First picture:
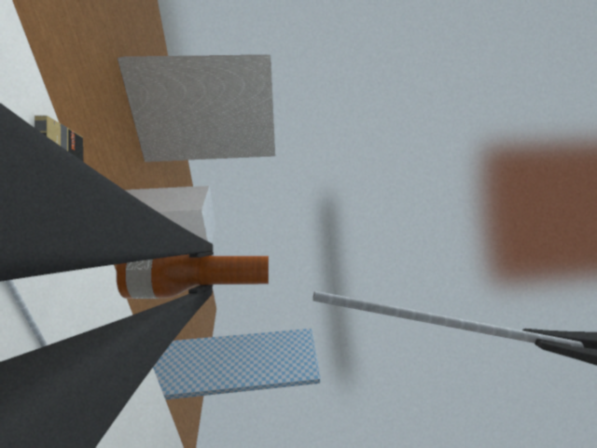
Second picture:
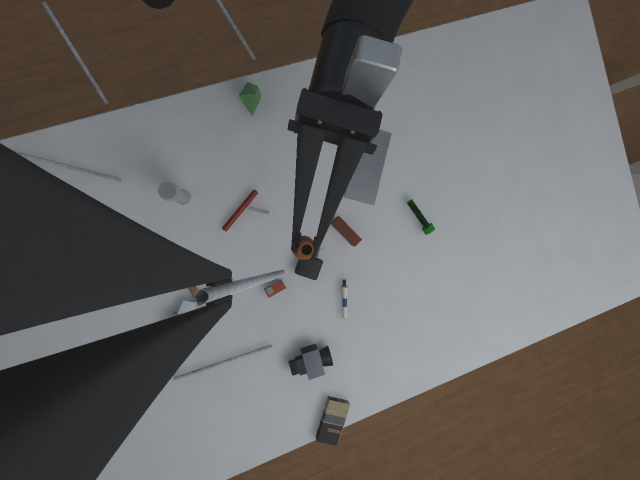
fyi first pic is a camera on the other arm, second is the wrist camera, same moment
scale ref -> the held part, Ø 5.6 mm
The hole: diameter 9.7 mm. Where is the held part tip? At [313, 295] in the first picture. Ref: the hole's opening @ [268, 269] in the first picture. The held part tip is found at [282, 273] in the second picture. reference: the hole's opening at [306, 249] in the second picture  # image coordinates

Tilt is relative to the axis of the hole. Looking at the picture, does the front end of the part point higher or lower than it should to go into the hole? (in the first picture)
higher

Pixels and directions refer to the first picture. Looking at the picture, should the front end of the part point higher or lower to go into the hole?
lower

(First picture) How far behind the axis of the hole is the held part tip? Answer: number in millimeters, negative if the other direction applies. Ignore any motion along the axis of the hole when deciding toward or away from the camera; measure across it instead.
24.9

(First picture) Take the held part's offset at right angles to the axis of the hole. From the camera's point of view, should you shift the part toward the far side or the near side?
The near side

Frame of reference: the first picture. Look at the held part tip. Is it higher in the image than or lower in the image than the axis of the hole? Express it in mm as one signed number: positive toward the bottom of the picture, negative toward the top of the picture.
13.1

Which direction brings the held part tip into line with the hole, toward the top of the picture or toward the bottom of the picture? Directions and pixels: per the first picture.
up
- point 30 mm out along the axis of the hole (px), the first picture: [331, 269]
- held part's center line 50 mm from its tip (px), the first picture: [401, 312]
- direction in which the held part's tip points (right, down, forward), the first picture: [-0.98, -0.20, -0.07]
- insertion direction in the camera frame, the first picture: [-1.00, -0.01, -0.09]
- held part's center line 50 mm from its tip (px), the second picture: [268, 277]
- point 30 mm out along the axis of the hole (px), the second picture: [309, 251]
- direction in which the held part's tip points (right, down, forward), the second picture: [0.08, 0.04, 1.00]
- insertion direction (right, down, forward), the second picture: [-0.11, -0.02, 0.99]
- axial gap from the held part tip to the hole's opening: 24.8 mm
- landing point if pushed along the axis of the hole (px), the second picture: [282, 269]
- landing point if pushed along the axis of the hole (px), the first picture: [268, 296]

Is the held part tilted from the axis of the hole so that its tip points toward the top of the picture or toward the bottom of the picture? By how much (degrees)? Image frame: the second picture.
down, 3 deg
